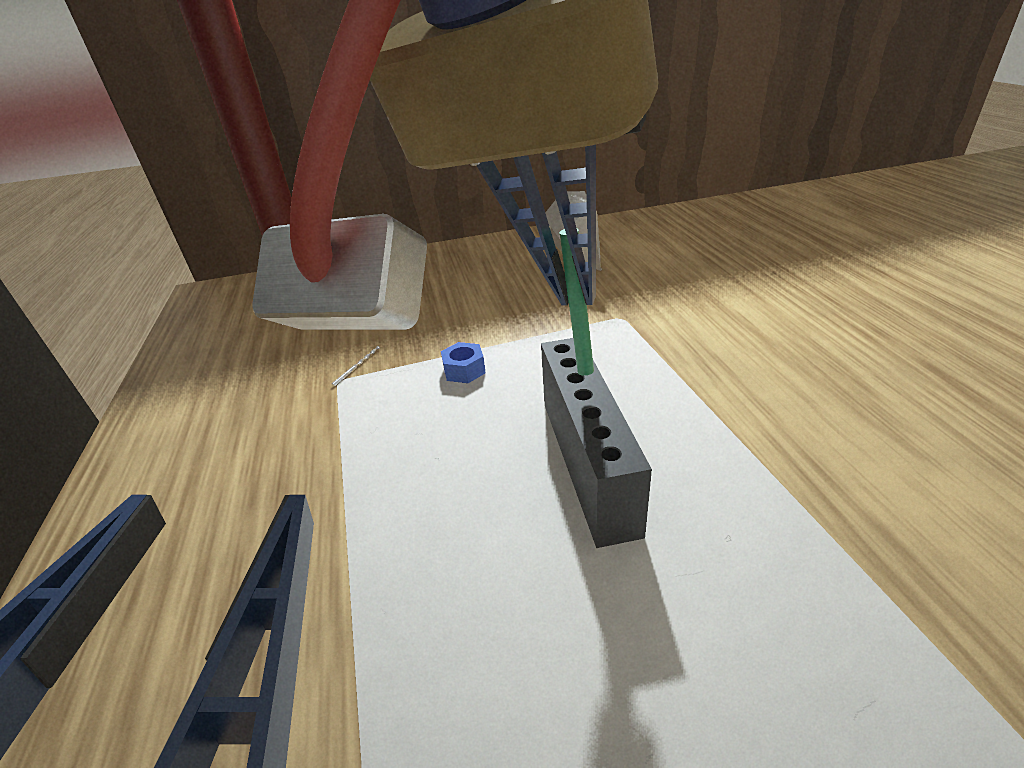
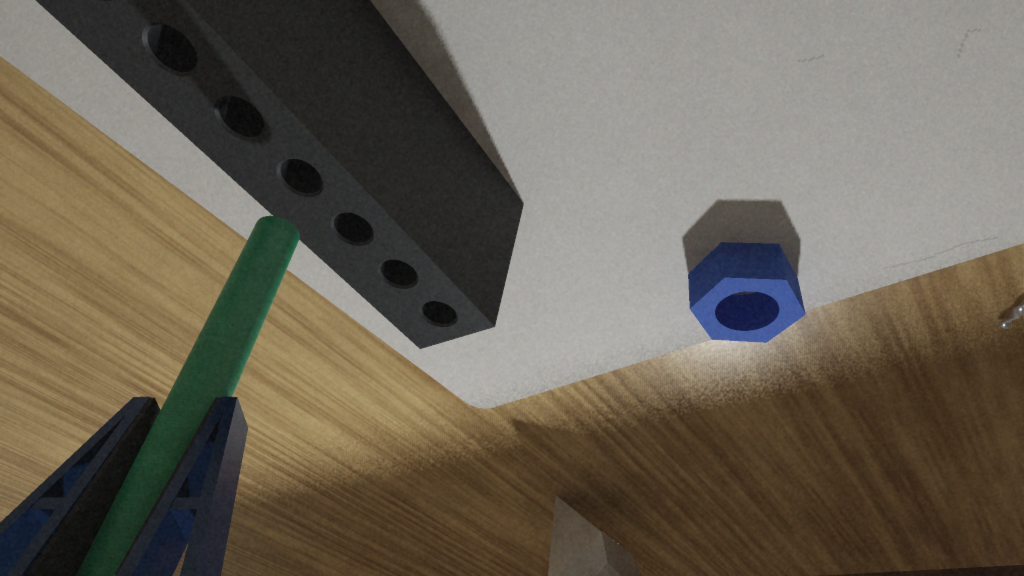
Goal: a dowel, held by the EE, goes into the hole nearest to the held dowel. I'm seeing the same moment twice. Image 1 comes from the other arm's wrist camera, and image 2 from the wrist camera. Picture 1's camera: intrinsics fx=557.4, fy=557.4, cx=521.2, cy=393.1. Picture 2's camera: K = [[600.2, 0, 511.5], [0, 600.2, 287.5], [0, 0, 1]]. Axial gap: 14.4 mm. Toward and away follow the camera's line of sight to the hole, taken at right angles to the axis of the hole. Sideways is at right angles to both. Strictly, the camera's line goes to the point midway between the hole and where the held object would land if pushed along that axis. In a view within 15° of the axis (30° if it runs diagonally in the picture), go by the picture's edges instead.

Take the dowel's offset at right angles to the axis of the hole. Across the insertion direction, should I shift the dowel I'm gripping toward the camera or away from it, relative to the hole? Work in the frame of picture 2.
I should shift it toward the camera.

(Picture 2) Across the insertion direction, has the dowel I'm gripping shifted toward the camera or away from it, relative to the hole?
It has shifted away from the camera.

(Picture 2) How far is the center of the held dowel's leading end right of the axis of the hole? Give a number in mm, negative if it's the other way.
2.2

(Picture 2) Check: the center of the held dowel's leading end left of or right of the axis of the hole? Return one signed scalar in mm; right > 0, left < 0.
2.2

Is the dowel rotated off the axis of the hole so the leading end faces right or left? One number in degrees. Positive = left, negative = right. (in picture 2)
5

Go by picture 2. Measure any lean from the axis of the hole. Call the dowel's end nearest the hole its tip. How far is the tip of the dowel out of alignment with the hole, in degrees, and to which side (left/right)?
5 degrees, left
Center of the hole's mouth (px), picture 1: (583, 394)
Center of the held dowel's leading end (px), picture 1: (585, 371)
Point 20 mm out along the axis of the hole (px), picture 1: (583, 366)
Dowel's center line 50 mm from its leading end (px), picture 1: (576, 293)
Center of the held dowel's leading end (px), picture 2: (277, 232)
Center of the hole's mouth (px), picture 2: (300, 178)
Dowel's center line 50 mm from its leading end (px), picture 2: (182, 436)
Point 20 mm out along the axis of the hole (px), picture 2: (262, 235)
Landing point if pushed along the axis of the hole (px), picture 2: (303, 191)
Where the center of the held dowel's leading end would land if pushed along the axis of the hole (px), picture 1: (585, 390)
